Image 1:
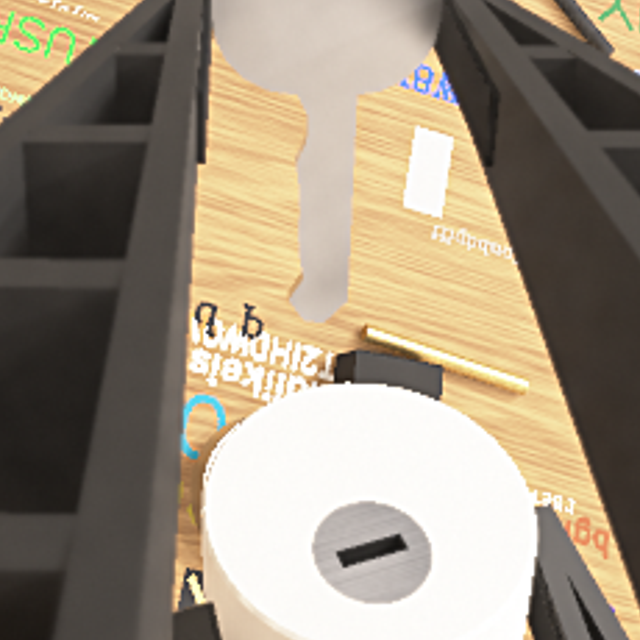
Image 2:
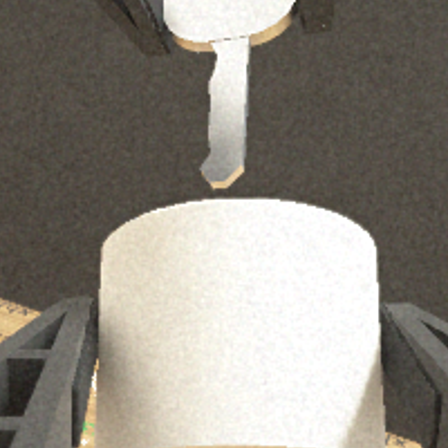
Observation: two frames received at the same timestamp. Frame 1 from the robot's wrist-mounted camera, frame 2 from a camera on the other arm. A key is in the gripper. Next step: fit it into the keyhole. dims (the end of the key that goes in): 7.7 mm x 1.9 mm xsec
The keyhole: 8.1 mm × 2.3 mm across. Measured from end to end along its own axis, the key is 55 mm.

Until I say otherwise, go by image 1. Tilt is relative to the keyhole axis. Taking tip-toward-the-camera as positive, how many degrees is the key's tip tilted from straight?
8 degrees
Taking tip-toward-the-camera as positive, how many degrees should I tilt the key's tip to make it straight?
-8 degrees
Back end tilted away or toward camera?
away
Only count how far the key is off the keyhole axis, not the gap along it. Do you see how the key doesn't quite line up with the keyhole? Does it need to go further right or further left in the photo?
It needs to go further right.
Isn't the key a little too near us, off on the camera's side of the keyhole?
No
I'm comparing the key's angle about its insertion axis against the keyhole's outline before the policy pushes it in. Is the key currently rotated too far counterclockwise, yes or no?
No.
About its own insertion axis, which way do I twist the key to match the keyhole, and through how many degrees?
Counterclockwise, through 18 degrees.
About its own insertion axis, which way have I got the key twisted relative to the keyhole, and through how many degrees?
Clockwise, through 18 degrees.
